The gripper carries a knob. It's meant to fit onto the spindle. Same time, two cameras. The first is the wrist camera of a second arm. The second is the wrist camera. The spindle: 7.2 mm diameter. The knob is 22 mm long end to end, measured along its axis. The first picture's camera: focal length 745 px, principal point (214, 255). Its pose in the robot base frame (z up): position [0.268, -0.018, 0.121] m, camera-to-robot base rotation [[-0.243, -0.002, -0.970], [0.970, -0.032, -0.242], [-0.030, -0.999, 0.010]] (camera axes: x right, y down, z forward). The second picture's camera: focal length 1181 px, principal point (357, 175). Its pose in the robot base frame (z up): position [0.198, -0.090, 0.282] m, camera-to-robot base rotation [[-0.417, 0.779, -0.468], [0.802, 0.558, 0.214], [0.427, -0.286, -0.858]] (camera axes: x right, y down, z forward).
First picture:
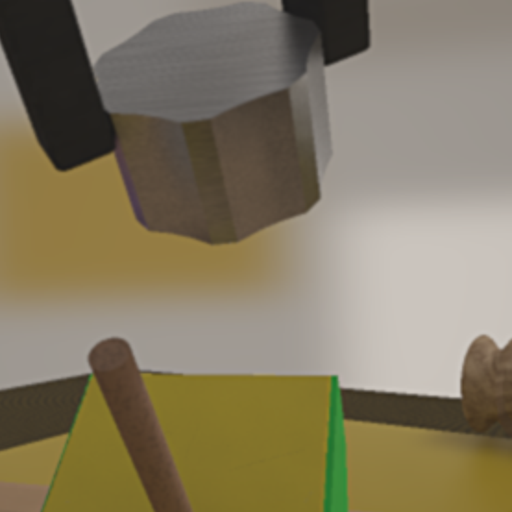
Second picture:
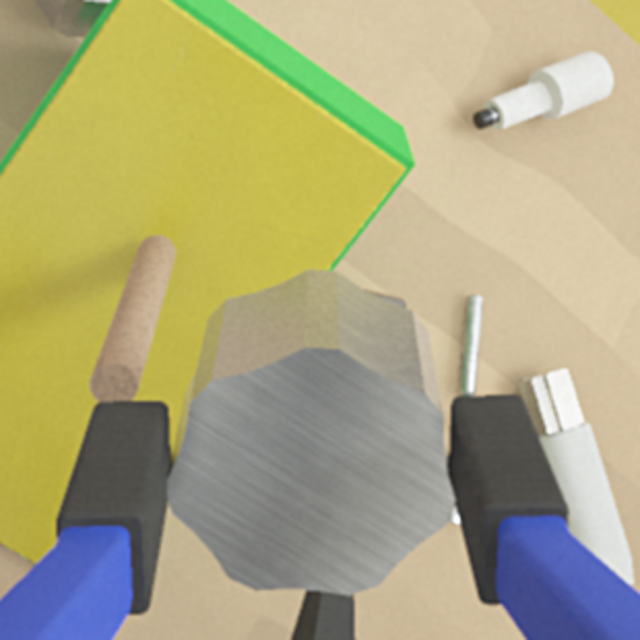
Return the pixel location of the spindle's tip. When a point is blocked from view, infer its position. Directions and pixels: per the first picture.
(109, 353)

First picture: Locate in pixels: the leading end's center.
(229, 175)

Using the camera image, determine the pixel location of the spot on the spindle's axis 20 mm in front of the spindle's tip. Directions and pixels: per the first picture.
(71, 261)

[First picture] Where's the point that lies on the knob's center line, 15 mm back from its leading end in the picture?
(211, 96)

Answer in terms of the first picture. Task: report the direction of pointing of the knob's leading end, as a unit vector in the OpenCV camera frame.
[0.19, 0.73, 0.66]

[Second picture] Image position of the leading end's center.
(313, 385)

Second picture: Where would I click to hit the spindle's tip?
(113, 385)

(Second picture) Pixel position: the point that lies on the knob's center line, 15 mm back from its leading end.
(312, 446)

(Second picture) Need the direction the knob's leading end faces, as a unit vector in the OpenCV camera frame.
[-0.02, -0.33, 0.94]

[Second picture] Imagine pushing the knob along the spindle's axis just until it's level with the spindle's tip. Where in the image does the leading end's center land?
(312, 332)

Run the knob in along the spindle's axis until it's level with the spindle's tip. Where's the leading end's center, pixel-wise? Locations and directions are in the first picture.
(244, 251)

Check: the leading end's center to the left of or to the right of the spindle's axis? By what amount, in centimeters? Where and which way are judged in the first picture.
2.70 cm right

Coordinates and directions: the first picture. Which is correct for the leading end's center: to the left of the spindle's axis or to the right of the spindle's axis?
right

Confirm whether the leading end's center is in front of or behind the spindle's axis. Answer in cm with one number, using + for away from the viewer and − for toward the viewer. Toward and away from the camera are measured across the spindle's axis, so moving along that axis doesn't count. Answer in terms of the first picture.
1.48

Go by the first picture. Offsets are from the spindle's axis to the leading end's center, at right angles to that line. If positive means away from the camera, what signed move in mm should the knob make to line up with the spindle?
-14.8 mm

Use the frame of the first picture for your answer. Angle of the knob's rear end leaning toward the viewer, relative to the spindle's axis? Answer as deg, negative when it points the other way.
1.9

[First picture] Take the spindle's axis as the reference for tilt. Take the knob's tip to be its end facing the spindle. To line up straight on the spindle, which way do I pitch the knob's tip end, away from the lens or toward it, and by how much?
Toward the lens, 1.9°
